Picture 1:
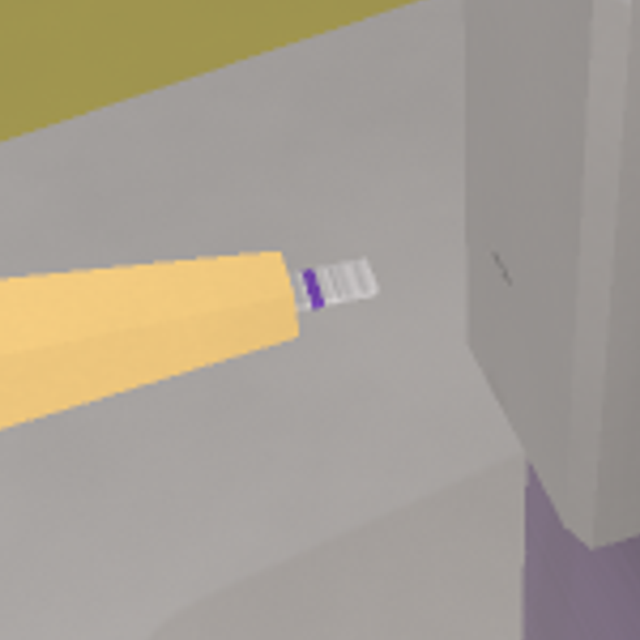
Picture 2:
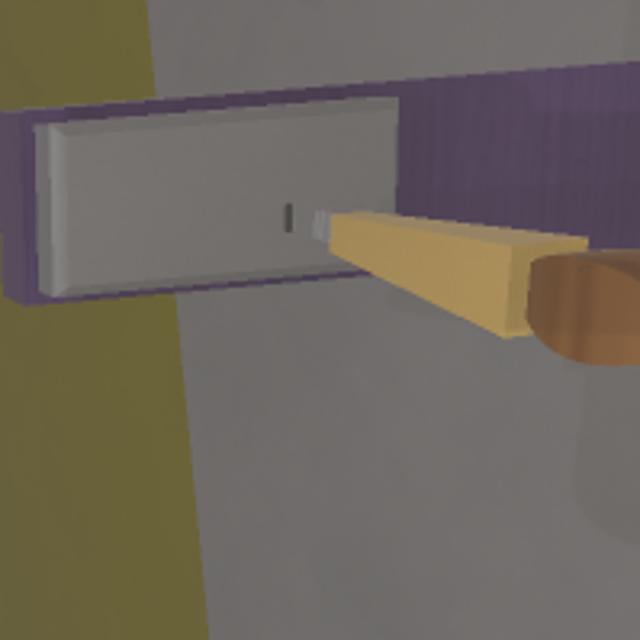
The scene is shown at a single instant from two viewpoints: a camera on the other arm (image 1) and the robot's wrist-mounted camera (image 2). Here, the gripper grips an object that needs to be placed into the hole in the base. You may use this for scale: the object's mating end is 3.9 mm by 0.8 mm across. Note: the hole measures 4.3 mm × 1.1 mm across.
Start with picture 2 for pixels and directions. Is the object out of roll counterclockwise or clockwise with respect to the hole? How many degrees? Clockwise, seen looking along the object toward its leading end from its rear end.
Can't tell exactly from this view: somewhere between 23 degrees clockwise and 6 degrees counterclockwise. I'd look again from closer, or from another side.
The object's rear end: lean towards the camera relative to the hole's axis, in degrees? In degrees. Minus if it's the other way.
-1
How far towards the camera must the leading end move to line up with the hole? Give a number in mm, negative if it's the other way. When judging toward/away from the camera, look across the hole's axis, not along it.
-2.3
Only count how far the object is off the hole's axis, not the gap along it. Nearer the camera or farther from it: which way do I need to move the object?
Farther from it.
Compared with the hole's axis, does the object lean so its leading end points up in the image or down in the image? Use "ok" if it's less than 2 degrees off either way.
Up
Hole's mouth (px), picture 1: x=498, y=263
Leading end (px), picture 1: x=372, y=276
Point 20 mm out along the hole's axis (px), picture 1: x=242, y=330
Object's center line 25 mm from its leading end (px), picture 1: x=24, y=347
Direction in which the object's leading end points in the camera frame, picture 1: [0.95, -0.20, 0.22]
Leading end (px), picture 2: x=316, y=223
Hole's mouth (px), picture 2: x=289, y=217
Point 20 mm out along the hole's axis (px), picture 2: x=383, y=232
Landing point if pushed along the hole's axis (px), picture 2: x=273, y=216
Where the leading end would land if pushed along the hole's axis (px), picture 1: x=500, y=244
